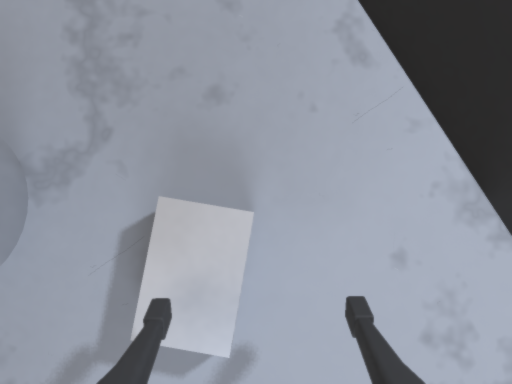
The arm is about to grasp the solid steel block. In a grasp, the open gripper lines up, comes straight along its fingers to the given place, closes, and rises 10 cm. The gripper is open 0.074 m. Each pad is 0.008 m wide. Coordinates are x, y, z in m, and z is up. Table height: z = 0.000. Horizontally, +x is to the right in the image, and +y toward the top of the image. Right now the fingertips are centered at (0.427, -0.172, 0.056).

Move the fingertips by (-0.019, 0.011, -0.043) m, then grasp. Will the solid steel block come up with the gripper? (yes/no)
no

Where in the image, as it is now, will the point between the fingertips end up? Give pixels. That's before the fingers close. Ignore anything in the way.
(222, 272)
